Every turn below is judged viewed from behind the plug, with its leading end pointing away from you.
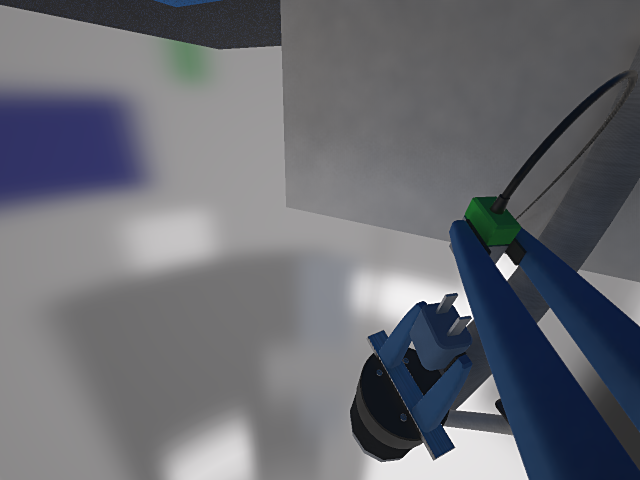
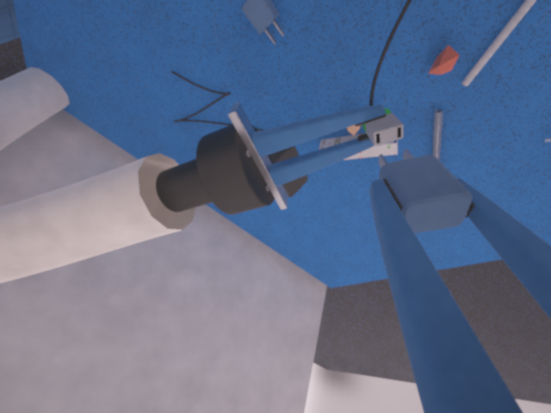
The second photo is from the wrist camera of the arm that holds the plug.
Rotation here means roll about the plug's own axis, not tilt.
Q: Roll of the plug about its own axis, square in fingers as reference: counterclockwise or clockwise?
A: Counterclockwise
